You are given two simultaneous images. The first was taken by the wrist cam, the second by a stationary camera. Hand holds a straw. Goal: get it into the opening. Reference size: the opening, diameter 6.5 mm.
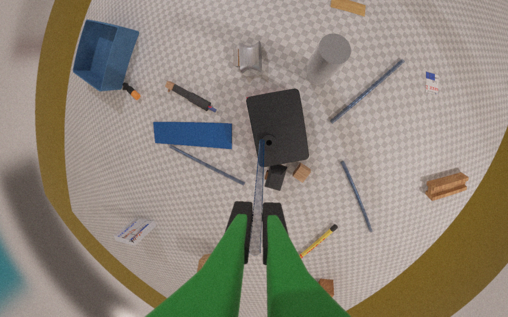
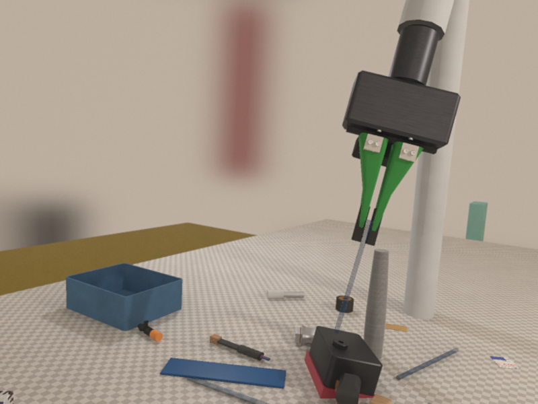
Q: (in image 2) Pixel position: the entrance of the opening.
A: (340, 342)

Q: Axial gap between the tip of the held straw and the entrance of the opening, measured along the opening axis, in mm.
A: 8.5 mm

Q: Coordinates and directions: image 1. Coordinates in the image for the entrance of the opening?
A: (269, 142)

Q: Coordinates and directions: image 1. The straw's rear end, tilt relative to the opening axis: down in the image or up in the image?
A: down

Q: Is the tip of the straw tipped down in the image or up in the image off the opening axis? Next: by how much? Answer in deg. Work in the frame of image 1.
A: up, 9 deg

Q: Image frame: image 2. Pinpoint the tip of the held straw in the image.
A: (336, 332)

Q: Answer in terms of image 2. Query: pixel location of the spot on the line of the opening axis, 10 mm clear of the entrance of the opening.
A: (343, 333)

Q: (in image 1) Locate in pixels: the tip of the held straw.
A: (261, 141)

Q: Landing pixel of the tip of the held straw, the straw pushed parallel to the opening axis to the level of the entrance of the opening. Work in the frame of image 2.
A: (334, 339)

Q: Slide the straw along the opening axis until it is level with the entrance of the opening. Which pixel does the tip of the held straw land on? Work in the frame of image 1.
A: (261, 139)

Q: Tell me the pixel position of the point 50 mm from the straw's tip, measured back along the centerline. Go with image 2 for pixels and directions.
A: (347, 294)

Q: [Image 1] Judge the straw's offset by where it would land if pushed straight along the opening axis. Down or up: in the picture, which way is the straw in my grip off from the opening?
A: up

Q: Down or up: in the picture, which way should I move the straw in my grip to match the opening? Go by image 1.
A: down

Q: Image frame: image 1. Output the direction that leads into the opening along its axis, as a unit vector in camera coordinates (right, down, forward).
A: [0.04, -0.28, 0.96]

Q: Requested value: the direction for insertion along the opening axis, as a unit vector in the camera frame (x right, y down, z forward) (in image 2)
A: [-0.25, 0.96, 0.10]

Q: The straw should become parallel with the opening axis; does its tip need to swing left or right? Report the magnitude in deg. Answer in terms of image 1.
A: left, 1 deg

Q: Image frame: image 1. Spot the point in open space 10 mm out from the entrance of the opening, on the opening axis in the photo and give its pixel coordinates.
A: (269, 144)
